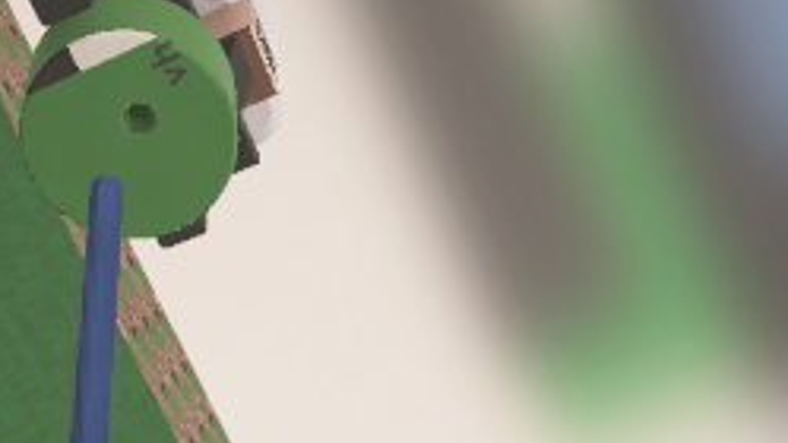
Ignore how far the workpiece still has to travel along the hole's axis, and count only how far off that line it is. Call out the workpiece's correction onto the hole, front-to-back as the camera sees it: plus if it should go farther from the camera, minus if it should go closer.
+2.9 mm

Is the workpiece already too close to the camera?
Yes

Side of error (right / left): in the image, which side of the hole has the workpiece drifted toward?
Left

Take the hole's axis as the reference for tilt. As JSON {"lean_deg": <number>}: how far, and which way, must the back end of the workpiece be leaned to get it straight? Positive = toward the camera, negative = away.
{"lean_deg": 12.1}
